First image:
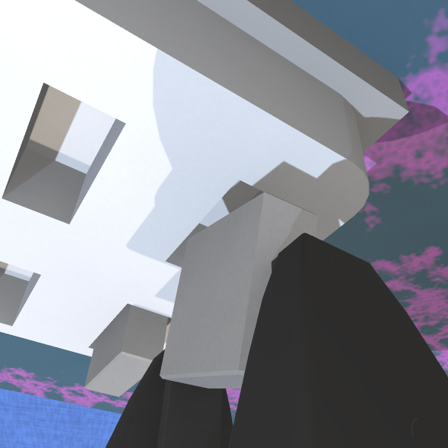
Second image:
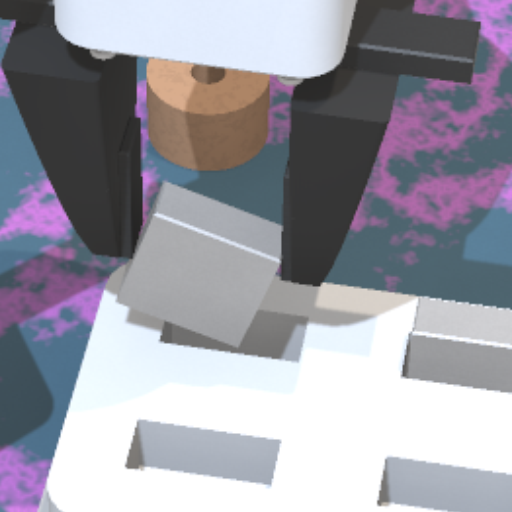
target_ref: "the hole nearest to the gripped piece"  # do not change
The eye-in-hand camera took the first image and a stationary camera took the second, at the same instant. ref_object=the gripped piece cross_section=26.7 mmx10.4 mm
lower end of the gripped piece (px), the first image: (246, 226)
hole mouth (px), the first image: (225, 236)
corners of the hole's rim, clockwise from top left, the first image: (238, 179), (296, 208), (216, 280), (165, 261)
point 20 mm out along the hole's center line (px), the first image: (220, 323)
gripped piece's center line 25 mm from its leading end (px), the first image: (223, 368)
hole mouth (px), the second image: (234, 329)
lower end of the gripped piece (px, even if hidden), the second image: (181, 309)
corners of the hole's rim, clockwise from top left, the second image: (171, 297), (309, 317), (298, 362), (158, 342)
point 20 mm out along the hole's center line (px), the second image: (235, 261)
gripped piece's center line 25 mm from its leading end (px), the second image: (219, 227)
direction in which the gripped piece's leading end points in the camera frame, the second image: [-0.36, 0.61, 0.71]
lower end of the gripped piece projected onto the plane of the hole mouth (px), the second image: (181, 329)
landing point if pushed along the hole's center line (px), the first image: (246, 201)

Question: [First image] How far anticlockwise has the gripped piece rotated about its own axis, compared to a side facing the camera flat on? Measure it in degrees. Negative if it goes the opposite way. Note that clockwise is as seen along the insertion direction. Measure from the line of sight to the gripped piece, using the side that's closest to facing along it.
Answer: -29

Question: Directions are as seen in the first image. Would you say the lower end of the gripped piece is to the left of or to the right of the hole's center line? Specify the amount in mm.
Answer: right, 3.8 mm

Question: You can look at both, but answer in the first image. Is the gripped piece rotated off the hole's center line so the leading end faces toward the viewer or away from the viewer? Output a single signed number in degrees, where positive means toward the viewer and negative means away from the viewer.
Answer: 17

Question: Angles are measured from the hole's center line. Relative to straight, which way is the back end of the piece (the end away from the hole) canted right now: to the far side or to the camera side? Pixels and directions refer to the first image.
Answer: Far side

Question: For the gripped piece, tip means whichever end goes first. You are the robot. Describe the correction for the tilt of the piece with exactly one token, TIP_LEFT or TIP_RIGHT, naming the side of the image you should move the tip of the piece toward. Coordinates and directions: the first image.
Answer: TIP_LEFT

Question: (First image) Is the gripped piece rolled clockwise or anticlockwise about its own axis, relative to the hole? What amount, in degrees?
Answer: 0 deg

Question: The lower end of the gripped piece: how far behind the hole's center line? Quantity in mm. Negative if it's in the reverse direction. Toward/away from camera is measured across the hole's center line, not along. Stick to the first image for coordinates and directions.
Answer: -10.3

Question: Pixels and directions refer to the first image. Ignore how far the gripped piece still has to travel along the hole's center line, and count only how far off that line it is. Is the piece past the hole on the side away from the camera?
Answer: No
